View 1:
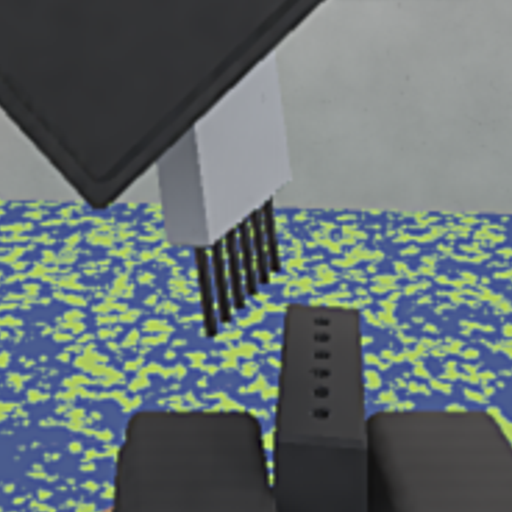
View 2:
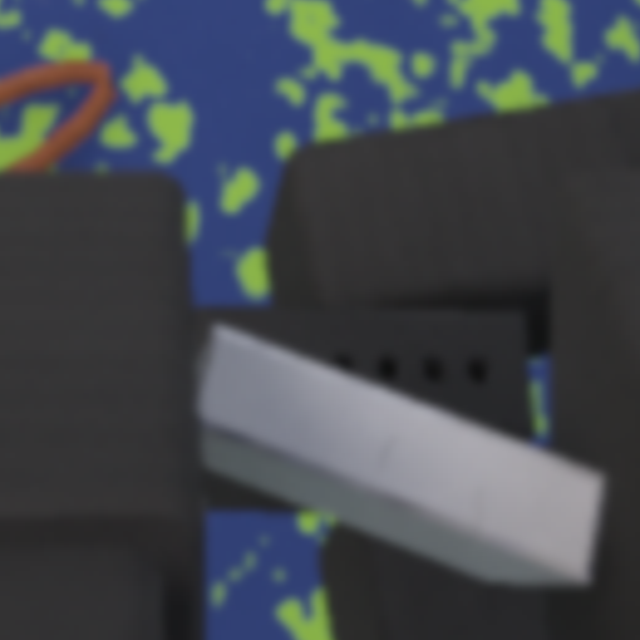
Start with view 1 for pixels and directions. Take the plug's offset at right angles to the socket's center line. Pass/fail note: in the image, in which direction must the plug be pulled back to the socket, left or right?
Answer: Right
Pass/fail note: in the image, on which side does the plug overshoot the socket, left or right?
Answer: Left
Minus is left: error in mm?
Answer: -5.7 mm
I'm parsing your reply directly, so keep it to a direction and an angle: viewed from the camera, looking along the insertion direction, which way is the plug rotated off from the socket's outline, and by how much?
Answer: clockwise 18°
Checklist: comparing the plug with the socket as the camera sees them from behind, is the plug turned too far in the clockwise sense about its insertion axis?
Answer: Yes
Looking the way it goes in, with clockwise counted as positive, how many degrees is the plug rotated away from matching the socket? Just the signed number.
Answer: +18
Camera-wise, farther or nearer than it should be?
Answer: Farther
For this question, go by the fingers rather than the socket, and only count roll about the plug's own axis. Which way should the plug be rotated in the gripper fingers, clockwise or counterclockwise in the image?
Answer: Counterclockwise
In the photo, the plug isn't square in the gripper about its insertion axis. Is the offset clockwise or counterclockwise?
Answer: Clockwise
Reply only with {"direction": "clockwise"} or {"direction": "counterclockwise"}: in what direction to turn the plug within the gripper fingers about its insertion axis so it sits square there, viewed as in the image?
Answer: {"direction": "counterclockwise"}
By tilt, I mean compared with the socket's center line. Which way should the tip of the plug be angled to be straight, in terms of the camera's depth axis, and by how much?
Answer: Away from the camera, 5°
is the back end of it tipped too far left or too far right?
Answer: left
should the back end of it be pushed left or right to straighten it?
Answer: right
